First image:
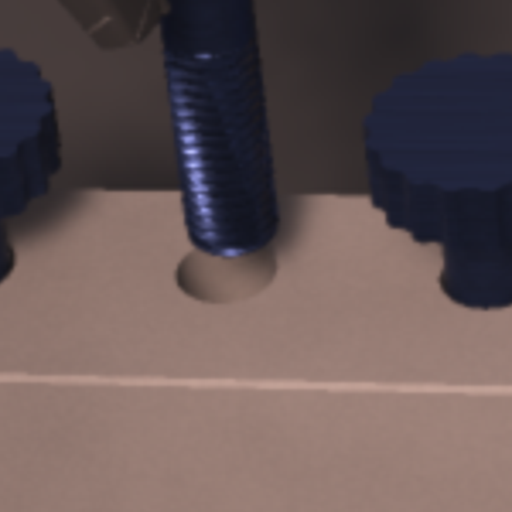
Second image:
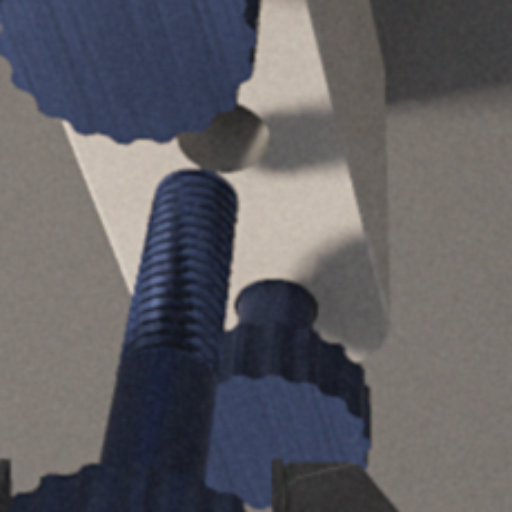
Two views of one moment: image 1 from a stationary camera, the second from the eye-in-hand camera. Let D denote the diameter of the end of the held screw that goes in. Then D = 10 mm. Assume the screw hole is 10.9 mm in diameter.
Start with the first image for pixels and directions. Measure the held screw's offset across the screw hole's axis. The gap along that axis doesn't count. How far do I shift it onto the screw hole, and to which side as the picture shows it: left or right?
1.2 mm to the left

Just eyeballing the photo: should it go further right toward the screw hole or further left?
It should go further left.

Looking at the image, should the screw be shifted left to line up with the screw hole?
Yes

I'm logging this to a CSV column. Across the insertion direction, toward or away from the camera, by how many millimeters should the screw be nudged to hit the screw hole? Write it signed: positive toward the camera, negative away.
-3.1

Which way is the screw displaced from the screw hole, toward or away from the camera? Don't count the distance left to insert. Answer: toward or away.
toward

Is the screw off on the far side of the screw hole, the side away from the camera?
No
